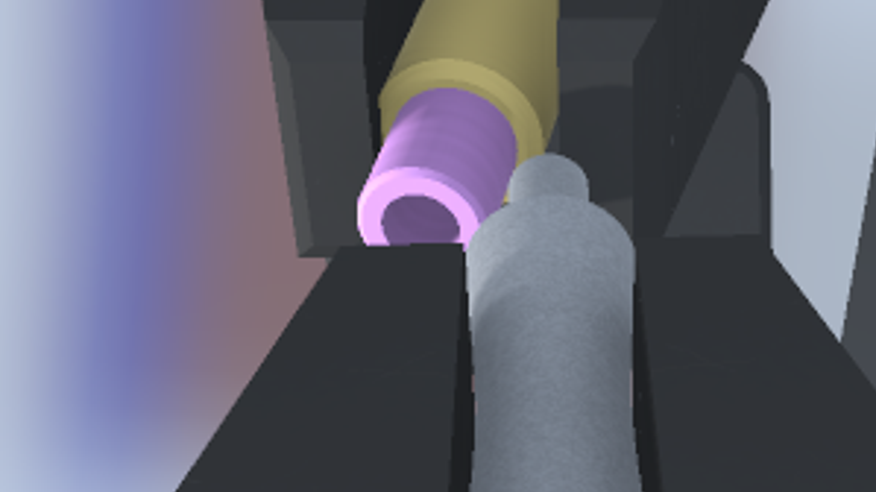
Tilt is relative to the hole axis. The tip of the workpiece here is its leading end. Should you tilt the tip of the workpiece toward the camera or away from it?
toward
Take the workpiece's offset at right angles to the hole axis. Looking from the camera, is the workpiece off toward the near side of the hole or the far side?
Near side
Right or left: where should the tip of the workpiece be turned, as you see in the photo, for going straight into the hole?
right
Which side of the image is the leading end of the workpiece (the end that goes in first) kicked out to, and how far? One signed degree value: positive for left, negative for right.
10°
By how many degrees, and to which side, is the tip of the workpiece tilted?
10° to the left
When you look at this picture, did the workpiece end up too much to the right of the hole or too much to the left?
right
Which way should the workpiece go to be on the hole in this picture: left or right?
left
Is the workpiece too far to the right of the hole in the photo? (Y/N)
Y
